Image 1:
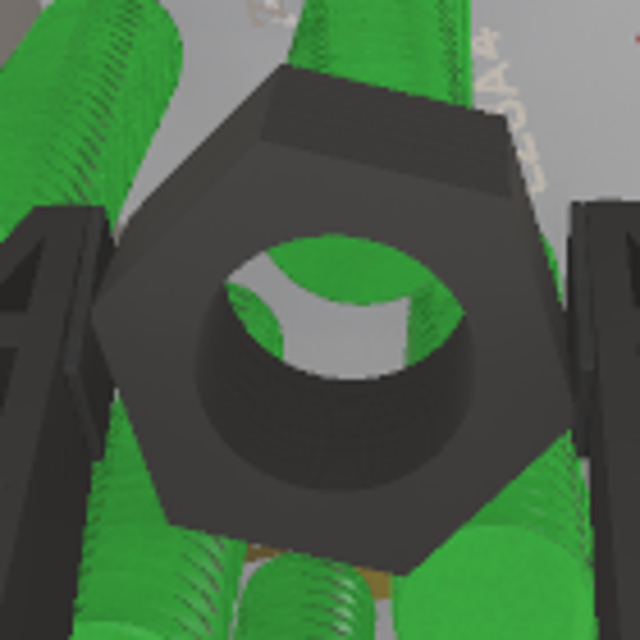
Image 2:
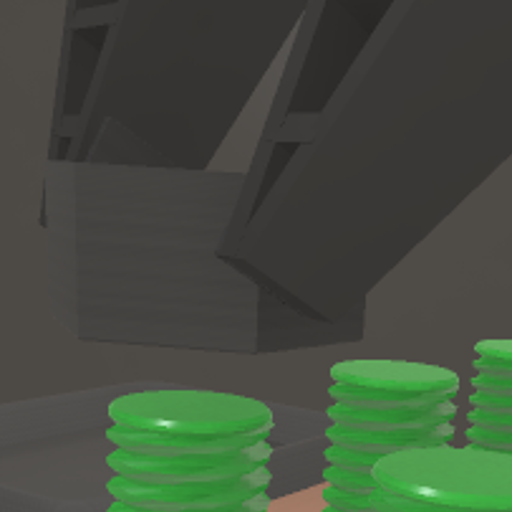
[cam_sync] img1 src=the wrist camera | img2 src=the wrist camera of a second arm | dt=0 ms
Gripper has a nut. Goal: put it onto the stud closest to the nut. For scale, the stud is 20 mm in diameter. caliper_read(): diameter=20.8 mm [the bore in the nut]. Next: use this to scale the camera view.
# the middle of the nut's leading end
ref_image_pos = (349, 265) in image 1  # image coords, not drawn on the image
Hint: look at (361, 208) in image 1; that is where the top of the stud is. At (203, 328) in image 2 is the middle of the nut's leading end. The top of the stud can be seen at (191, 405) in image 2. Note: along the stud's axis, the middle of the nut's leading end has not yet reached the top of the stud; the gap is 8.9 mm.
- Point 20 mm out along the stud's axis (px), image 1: (346, 313)
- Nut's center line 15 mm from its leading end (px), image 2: (206, 190)
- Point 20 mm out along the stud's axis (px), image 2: (193, 226)
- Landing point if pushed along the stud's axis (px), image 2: (202, 405)
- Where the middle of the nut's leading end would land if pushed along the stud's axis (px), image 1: (355, 221)
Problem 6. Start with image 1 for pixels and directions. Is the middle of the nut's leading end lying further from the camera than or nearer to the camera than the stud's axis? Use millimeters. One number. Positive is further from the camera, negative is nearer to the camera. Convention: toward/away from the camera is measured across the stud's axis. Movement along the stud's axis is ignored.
1.3
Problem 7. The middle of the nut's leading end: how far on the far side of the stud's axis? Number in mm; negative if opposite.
1.3
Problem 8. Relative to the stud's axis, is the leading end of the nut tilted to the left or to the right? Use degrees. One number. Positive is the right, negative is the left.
0
